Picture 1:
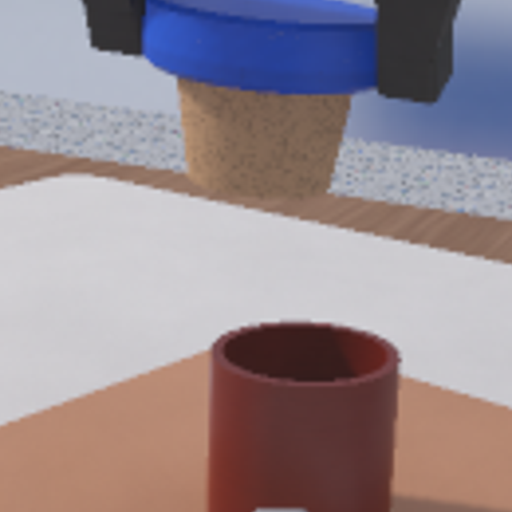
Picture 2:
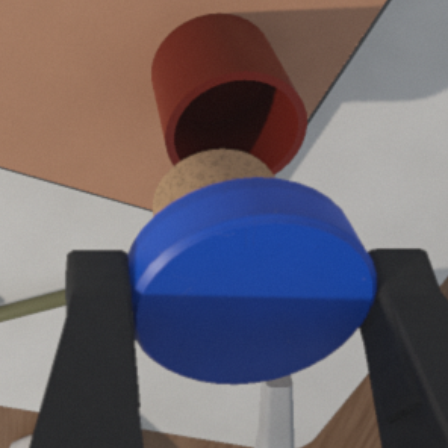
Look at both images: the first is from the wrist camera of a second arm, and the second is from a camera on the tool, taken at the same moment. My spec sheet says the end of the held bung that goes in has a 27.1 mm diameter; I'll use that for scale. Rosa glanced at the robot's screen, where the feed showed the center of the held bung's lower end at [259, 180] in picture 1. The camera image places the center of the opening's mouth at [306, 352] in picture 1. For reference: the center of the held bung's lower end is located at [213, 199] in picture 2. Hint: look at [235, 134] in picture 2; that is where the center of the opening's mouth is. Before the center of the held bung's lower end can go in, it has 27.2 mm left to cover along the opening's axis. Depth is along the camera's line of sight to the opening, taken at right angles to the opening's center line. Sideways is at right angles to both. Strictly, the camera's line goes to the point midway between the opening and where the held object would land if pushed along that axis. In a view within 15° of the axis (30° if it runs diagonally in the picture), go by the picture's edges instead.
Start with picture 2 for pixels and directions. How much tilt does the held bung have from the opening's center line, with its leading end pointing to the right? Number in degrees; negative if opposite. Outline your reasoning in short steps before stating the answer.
Leading end at [213, 199]
20 mm back along its center line: [239, 274]
If it were straight, that would be at [235, 274]
The difference has a component of 4.1 px to the right
At about 6.23 px/mm, that's 4.1 / 6.23 = 0.7 mm
Its rear end leans asin(0.7 / 20) = 2° that way, so its leading end points to the left
Final answer: -2
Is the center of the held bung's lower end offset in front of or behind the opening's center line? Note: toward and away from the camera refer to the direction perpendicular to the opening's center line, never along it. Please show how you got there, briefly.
Picture 2: leading end at [213, 199], opening at [235, 134]
Picture 1: leading end at [259, 180], opening at [306, 352]
Let g be the gap along the axis, d the offset away from picture 2's camera, and s the offset to the right in picture 2
s ≈ -8.2 mm
In picture 2 it looks 10.2 mm out along the axis: 0.58 g + 0.82 d + 0.04 s = 10.2
In picture 1 it looks 27.5 mm out along the axis: 0.94 g - 0.34 d + 0.03 s = 27.5
Solving: g = 27.2 mm, d = -6.4 mm
Final answer: In front
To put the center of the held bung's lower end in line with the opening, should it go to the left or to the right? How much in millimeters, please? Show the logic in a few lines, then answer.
Leading end at [213, 199], opening at [235, 134]
Gap along the axis ≈ 27.2 mm
Pushed straight in, it lands at [191, 123]
Its miss has a component of 37.9 px to the left
Scale that way ≈ 4.64 px/mm
Offset = 37.9 / 4.64 = 8.2 mm
Final answer: Right, 8.2 mm
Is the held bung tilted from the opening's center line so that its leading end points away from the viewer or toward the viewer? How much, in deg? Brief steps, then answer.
If it were straight, the held bung would be seen about 40° from end-on
It's seen about 41° from end-on
Its rear end leans 41 - 40 = 1° away from the viewer, so its leading end points toward the viewer
Final answer: Toward, 1 degree
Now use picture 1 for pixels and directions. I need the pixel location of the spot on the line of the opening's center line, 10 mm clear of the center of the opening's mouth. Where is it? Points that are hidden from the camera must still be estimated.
[309, 294]
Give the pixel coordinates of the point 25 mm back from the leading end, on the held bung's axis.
[269, 24]
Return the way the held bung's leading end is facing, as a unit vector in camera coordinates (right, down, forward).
[-0.12, 0.93, 0.34]
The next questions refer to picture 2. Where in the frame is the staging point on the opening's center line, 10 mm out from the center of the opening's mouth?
[245, 159]
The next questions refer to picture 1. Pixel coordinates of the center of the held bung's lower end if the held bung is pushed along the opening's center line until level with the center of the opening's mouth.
[254, 338]
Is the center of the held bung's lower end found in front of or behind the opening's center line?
Behind
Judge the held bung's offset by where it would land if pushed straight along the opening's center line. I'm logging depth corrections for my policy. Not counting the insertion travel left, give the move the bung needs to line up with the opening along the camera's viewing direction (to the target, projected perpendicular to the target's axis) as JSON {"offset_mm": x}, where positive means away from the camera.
{"offset_mm": -5.9}
